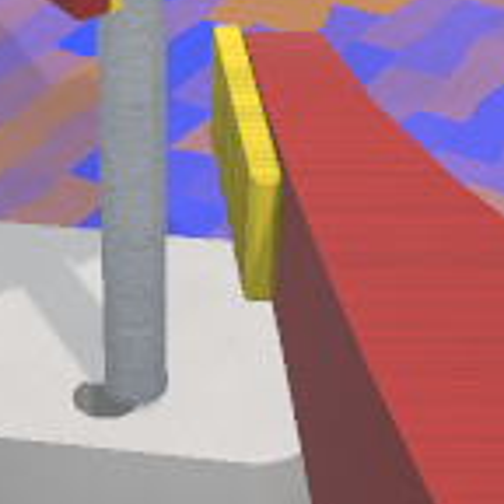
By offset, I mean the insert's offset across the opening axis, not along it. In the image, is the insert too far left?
No

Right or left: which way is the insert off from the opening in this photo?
It's off to the right.

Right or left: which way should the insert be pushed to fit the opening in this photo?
It should be pushed to the left.

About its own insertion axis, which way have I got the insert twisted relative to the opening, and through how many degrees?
Counterclockwise, through 16 degrees.

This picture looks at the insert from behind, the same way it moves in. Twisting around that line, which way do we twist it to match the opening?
Clockwise.
